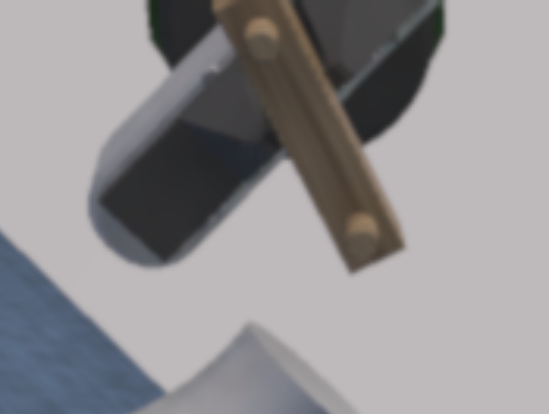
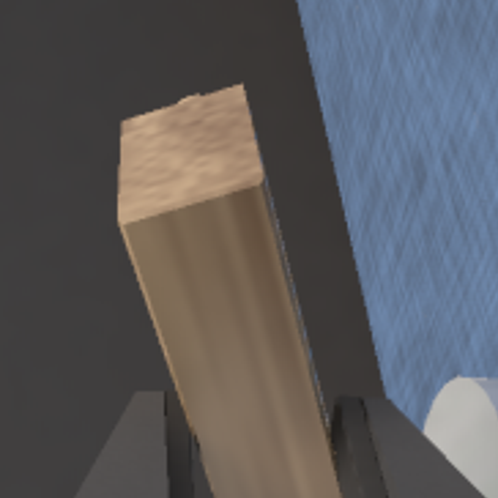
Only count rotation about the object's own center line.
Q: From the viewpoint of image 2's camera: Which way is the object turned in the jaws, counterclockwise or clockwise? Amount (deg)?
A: 19 degrees counterclockwise
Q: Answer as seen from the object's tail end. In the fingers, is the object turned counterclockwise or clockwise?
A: counterclockwise
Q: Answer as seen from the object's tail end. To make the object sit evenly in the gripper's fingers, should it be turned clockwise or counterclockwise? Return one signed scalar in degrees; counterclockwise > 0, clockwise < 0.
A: -19
